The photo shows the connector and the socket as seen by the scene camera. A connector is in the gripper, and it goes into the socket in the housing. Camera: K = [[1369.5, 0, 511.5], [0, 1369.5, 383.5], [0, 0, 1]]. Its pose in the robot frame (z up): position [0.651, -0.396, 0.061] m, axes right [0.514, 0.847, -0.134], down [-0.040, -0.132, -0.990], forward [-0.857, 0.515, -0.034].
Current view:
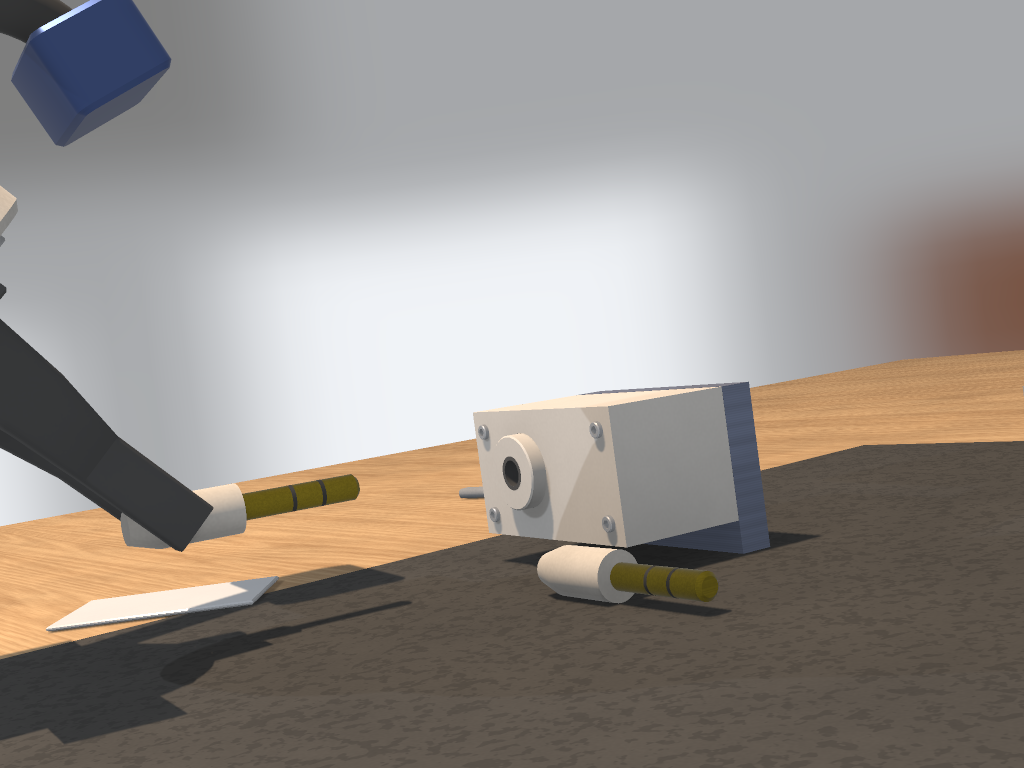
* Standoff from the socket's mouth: 44 mm

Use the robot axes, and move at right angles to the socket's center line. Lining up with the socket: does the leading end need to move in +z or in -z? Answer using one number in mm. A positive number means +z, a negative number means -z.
-4

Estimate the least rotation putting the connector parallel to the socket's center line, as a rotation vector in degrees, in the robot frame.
[0, 0, 2]

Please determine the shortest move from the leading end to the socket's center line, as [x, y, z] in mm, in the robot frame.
[-0.1, 0.0, -4.2]
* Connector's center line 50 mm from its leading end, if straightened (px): (155,524)
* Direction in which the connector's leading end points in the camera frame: [0.87, -0.14, 0.48]
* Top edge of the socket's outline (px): (509,460)
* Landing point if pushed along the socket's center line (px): (509,457)
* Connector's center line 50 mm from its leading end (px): (152,524)

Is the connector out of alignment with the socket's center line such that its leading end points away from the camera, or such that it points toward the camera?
Toward
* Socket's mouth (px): (511,473)
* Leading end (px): (356,486)
